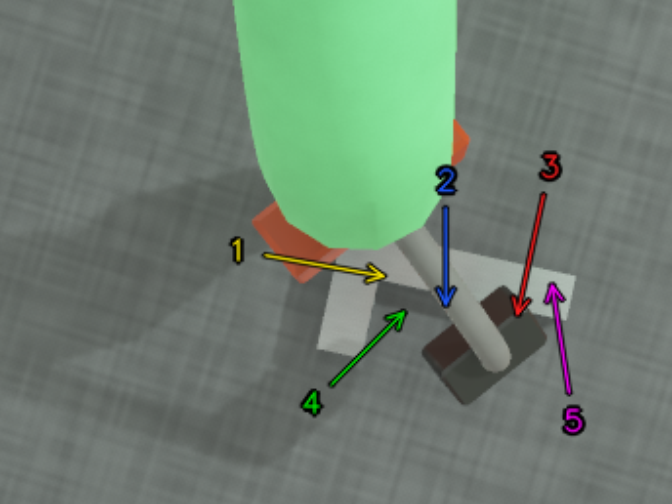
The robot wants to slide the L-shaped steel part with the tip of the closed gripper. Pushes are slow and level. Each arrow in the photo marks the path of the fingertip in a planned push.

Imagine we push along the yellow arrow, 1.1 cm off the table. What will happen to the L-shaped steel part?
It slides along with almost no turn.
